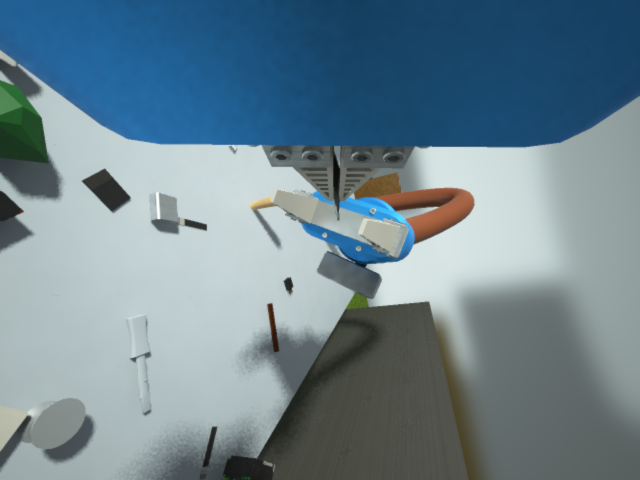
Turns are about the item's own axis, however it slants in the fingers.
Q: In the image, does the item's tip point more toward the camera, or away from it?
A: away
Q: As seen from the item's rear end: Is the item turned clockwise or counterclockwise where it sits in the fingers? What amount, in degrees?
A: counterclockwise, 15°
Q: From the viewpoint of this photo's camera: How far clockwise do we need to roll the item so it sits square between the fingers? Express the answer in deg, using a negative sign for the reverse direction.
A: 15
